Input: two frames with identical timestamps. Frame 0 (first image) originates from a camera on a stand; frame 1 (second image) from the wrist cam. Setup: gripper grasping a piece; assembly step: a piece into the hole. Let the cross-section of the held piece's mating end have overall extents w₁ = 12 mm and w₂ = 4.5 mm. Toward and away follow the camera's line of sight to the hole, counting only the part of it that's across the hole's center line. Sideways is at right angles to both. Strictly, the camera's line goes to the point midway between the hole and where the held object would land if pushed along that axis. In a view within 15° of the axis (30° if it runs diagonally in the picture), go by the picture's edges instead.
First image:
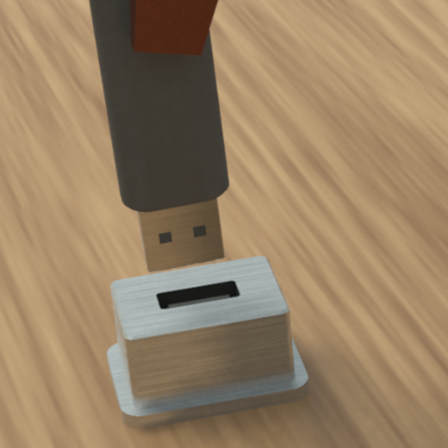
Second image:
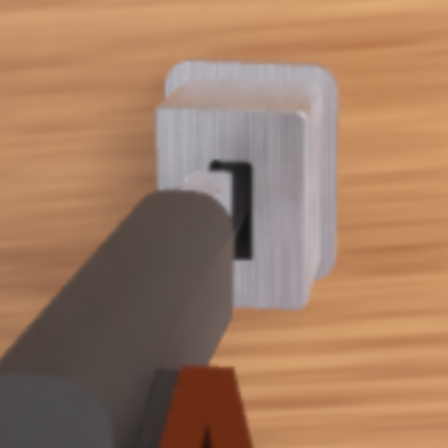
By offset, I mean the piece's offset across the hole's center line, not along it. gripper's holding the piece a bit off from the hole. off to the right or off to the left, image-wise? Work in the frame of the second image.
to the left

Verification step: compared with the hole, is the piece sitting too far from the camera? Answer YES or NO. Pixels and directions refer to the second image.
NO

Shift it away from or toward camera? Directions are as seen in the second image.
Away

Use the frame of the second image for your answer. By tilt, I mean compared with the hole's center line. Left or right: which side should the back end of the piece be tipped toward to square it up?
Right

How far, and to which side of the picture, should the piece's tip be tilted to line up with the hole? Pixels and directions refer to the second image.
2° to the left
